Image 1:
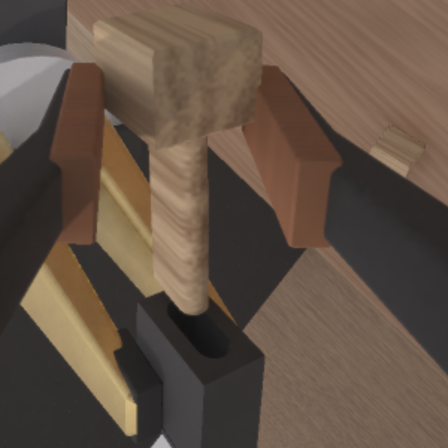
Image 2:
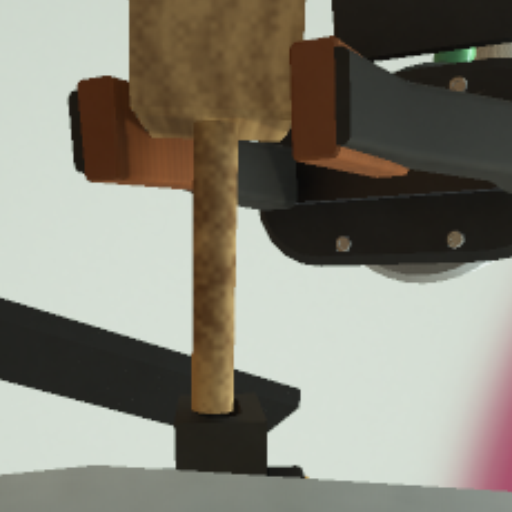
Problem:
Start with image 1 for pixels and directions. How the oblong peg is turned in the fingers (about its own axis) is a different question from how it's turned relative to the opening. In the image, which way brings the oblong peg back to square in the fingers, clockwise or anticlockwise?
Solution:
clockwise
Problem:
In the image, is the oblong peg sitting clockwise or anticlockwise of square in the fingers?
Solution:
anticlockwise
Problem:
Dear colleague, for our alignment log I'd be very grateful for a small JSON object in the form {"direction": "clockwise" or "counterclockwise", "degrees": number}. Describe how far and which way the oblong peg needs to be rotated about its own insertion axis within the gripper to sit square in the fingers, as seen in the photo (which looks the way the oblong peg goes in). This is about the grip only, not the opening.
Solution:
{"direction": "clockwise", "degrees": 28}
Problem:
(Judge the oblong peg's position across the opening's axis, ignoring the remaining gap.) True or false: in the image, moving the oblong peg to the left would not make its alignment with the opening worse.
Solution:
False
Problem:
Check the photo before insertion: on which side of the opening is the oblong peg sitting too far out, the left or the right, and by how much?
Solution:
The left, 4.2 mm
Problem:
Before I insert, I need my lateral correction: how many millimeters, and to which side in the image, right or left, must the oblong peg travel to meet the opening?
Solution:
4.2 mm, right
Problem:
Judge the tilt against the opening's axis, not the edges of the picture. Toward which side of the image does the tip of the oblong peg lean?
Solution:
Right
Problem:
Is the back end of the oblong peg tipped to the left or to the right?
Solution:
left
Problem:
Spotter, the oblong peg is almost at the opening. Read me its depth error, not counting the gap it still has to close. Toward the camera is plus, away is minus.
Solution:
-7.8 mm
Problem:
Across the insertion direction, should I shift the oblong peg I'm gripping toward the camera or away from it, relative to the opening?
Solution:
I should shift it toward the camera.
